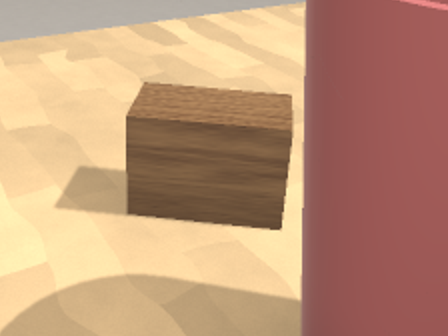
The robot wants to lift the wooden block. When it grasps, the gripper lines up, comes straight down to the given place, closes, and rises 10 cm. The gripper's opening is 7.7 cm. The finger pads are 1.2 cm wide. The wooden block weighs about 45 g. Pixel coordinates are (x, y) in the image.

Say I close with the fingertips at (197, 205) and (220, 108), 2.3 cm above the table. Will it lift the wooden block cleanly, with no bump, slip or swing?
Yes
